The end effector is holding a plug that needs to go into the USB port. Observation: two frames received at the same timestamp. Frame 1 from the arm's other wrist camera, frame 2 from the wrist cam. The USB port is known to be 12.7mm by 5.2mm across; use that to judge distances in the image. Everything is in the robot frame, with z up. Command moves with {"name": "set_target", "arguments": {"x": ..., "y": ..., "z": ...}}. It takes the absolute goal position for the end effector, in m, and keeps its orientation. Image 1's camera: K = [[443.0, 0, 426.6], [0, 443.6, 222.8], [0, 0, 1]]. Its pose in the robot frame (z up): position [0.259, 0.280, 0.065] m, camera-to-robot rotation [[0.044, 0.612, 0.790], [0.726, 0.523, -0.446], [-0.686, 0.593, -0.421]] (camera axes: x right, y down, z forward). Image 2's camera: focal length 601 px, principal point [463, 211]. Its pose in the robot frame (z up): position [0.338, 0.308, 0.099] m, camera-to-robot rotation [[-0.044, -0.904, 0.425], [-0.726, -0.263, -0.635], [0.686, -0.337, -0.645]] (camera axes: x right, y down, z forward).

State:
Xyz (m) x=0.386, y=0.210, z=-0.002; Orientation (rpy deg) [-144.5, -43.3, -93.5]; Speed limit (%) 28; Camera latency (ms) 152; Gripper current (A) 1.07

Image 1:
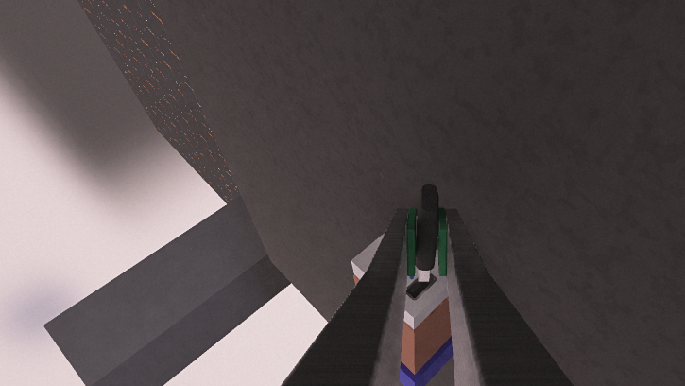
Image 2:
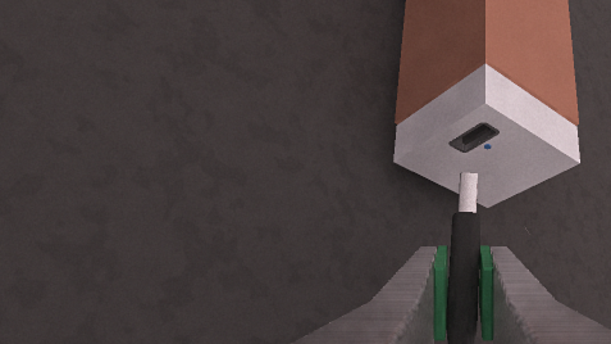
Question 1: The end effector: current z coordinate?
-0.002
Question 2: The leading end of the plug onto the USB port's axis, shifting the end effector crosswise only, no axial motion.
{"name": "set_target", "arguments": {"x": 0.386, "y": 0.209, "z": -0.001}}
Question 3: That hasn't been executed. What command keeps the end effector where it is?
{"name": "set_target", "arguments": {"x": 0.386, "y": 0.210, "z": -0.002}}
